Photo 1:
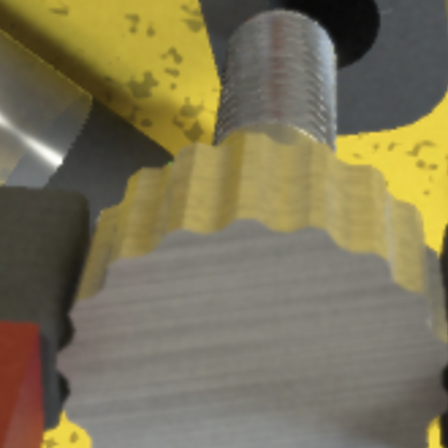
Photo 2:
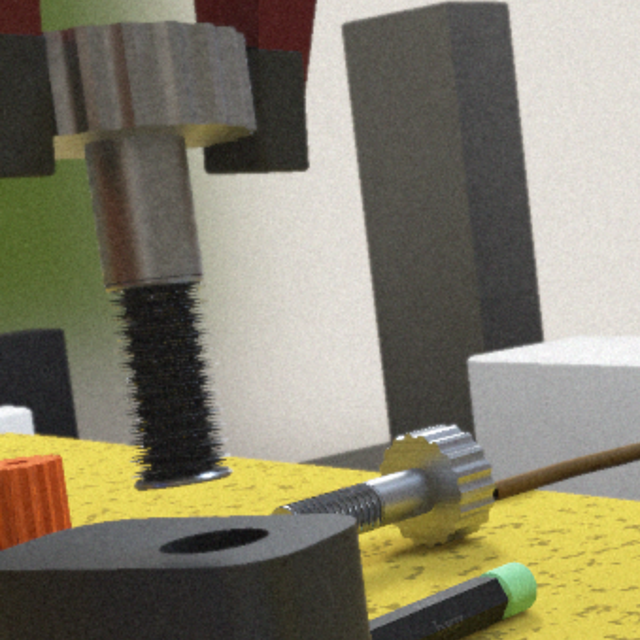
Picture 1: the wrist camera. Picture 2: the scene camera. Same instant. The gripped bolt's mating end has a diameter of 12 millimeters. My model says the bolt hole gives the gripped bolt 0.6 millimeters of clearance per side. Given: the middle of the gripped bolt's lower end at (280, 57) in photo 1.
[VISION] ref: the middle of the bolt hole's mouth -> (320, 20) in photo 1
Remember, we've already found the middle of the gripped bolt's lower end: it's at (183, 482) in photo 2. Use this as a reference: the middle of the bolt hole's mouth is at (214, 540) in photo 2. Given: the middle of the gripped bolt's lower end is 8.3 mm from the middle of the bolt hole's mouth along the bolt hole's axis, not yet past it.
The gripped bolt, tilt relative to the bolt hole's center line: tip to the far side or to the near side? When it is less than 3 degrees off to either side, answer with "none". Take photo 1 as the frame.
Far side
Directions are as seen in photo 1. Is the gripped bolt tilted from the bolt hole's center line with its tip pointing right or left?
Left
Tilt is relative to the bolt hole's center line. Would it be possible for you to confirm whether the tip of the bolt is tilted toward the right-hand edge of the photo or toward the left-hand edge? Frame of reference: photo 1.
It is tilted toward the left-hand edge.
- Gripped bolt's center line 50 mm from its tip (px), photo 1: (258, 350)
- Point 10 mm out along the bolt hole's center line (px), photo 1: (315, 65)
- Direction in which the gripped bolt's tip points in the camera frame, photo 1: [-0.04, -0.49, 0.87]
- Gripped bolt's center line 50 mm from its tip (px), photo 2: (125, 76)
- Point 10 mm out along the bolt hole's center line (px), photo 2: (204, 462)
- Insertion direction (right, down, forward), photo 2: [0.09, 0.99, 0.12]
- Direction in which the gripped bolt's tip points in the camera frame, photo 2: [0.13, 0.99, 0.04]
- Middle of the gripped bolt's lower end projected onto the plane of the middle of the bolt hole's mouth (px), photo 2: (192, 548)
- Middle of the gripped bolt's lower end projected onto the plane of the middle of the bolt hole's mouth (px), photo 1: (286, 20)
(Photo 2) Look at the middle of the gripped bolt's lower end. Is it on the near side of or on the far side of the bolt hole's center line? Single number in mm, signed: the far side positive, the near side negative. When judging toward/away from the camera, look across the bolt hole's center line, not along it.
-2.6
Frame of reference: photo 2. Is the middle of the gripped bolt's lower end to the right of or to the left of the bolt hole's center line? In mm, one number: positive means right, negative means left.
-2.7
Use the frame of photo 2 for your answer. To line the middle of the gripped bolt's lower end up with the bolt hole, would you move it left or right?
Right
